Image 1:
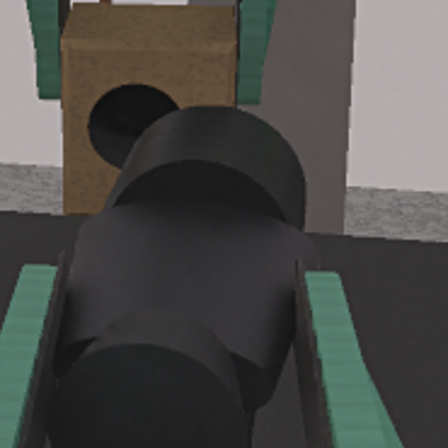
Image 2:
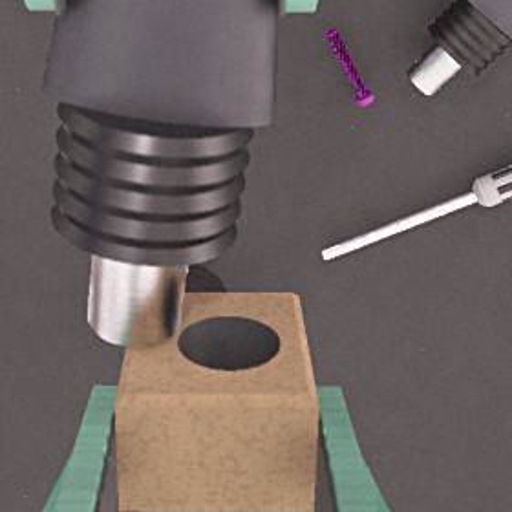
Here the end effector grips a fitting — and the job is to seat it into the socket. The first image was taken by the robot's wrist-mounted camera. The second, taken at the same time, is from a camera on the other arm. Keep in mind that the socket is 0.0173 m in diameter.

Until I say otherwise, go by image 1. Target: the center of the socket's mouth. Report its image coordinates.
[136, 128]

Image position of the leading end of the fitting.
[226, 146]

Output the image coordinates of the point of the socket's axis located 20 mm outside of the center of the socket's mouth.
[129, 181]

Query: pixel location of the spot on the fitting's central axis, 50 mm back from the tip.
[186, 288]

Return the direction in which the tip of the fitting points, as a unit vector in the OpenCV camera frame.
[0.14, -0.26, 0.96]

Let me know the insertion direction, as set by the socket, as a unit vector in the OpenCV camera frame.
[0.01, -0.33, 0.94]

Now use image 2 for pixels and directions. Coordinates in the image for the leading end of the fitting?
[133, 321]

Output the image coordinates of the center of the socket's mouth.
[229, 341]

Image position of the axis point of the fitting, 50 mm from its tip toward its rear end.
[167, 28]

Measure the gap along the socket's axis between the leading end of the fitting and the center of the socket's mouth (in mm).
3 mm

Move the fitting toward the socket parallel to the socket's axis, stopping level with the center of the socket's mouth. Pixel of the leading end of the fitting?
[133, 336]

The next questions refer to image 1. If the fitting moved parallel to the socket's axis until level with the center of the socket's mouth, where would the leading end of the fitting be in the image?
[226, 138]

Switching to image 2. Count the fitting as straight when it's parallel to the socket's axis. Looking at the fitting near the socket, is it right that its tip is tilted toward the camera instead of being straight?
No

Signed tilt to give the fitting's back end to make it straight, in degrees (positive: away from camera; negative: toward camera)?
+4.2°

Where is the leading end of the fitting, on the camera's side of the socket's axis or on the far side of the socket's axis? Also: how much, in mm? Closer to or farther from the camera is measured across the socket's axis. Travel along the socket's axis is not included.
Far side, 2 mm

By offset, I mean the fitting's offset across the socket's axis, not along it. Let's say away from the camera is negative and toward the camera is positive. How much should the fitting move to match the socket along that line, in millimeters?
+2 mm

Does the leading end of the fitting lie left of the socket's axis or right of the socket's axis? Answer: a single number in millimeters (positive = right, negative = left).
-16

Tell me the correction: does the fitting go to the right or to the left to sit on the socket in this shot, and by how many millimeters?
To the right, 16 millimeters

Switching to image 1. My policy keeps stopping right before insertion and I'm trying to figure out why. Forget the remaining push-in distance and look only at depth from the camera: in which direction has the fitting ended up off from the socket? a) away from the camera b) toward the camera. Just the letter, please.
a

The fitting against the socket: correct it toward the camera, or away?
toward the camera

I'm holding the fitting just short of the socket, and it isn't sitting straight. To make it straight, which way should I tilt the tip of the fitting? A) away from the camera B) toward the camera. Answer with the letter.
B

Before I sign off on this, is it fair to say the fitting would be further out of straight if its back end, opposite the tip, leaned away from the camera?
No
